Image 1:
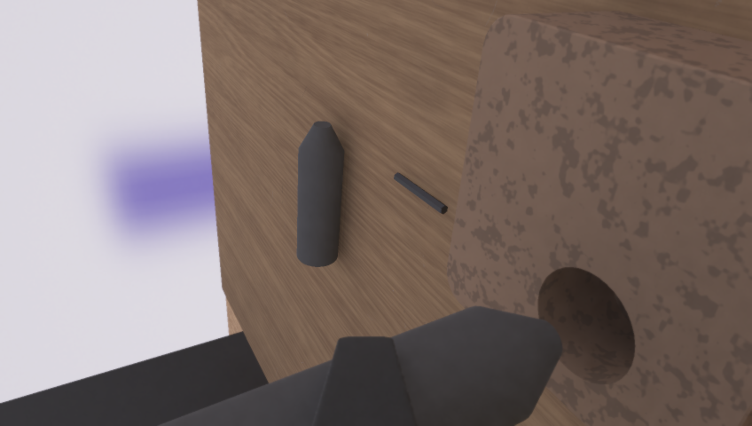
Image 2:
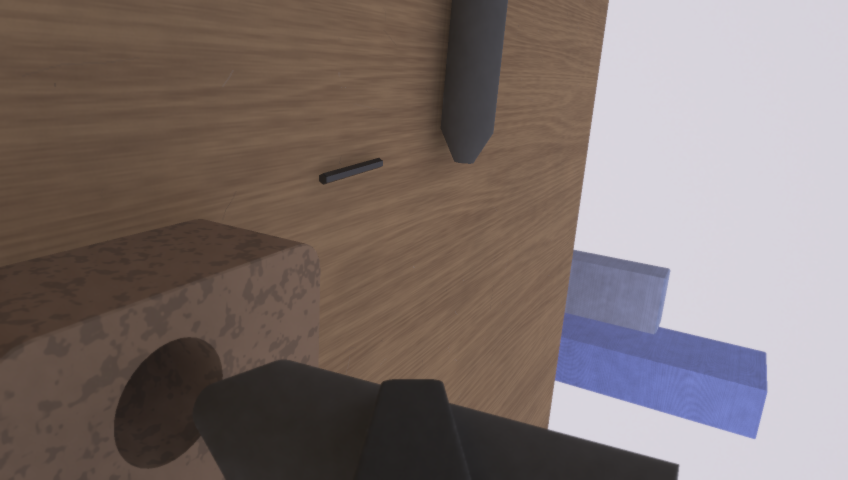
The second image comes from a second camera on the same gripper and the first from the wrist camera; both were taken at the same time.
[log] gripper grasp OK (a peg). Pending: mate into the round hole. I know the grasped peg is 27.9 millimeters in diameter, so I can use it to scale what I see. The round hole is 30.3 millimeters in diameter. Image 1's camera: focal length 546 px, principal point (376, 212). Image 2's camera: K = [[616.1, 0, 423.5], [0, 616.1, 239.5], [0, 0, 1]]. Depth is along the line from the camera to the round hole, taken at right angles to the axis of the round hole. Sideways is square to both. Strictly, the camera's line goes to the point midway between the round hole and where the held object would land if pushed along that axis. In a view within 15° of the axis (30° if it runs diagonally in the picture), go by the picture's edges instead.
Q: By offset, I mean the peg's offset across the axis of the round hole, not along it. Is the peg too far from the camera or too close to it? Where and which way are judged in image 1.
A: Too far from the camera, by 2 mm.
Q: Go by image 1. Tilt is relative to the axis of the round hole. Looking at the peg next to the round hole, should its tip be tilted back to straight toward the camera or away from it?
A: Its tip should be tilted back away from the camera.
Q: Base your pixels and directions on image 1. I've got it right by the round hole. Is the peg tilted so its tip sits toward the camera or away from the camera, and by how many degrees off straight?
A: Tip toward the camera, 3°
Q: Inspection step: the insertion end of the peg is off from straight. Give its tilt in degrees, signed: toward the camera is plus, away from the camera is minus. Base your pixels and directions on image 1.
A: 3°
